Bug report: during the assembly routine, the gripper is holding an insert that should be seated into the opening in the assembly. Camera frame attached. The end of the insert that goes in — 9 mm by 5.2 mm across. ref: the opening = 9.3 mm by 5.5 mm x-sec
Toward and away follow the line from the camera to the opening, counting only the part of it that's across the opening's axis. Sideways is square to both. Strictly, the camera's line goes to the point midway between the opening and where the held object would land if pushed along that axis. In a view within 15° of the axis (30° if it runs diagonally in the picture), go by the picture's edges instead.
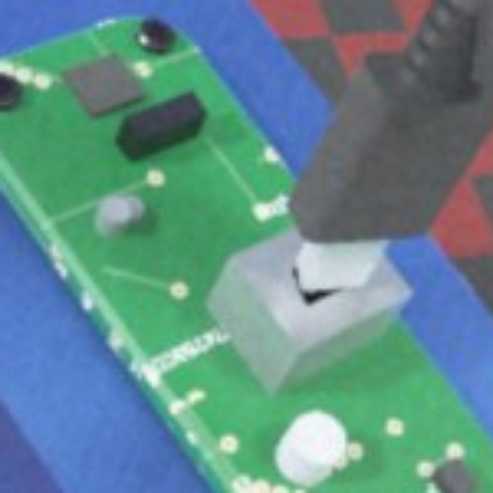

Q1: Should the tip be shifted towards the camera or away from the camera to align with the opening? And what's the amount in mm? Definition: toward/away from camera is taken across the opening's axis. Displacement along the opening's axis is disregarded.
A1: 0.1 mm away
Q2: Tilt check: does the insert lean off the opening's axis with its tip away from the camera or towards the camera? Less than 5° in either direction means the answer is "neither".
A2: Towards
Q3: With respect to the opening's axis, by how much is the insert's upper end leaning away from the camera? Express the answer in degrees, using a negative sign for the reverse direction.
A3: 9
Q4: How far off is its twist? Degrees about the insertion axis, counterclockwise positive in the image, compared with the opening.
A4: -17
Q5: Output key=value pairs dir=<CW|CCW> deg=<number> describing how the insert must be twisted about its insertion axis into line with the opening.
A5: dir=CCW deg=17
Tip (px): (325, 272)
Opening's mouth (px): (323, 275)
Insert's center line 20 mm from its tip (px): (389, 162)
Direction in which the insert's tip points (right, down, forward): [-0.43, 0.61, 0.66]
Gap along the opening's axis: 0.7 mm
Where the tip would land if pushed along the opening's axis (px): (323, 275)
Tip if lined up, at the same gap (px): (325, 272)
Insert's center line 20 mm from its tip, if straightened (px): (382, 182)
